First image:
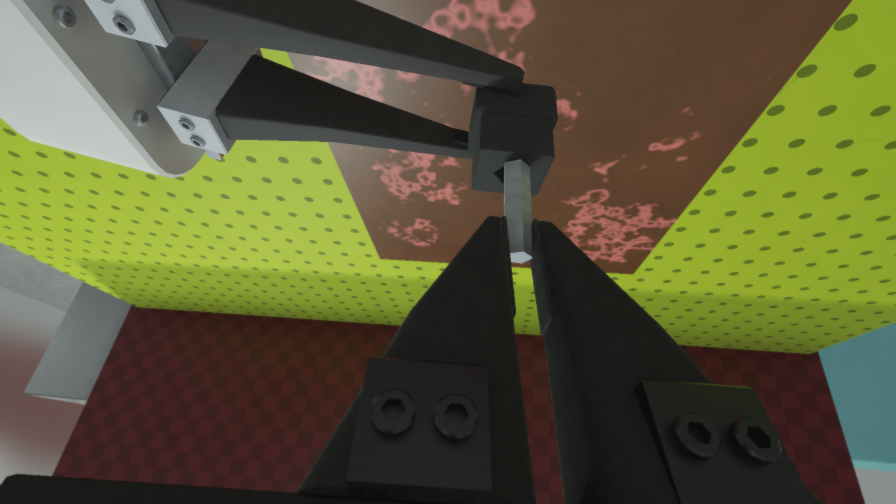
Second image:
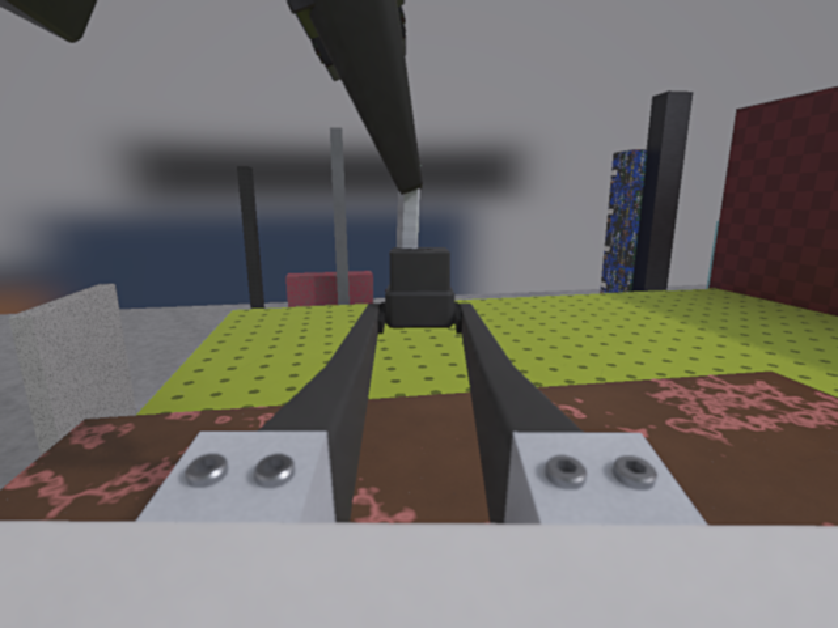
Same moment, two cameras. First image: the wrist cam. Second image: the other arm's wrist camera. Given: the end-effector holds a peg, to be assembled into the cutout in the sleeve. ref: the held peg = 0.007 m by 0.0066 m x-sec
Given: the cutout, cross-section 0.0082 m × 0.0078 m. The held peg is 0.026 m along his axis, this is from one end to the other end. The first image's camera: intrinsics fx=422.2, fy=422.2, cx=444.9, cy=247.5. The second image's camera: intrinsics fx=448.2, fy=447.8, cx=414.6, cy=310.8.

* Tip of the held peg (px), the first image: [515, 167]
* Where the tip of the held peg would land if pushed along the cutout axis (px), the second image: [407, 249]
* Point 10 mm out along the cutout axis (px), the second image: [419, 217]

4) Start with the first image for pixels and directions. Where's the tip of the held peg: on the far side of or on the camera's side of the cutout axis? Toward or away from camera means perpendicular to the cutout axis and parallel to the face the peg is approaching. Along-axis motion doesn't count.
Camera's side

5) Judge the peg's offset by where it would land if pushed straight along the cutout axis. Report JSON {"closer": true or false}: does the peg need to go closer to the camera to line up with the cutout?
{"closer": false}
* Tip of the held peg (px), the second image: [407, 247]

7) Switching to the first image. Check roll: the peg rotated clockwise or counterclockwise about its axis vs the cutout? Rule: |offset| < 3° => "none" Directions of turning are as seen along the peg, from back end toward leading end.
Clockwise

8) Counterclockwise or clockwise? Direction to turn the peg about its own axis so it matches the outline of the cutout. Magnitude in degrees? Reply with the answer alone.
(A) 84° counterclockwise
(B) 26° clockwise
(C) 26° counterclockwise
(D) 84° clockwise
C
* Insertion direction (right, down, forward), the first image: [0.06, -0.89, 0.46]
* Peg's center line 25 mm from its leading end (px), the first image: [517, 254]

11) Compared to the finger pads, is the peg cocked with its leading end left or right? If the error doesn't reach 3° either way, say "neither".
neither
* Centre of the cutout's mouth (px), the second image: [419, 249]
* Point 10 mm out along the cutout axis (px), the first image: [510, 205]

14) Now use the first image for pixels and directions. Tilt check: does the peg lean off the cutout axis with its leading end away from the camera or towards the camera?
Towards
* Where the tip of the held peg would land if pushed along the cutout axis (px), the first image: [515, 165]
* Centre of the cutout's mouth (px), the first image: [510, 174]
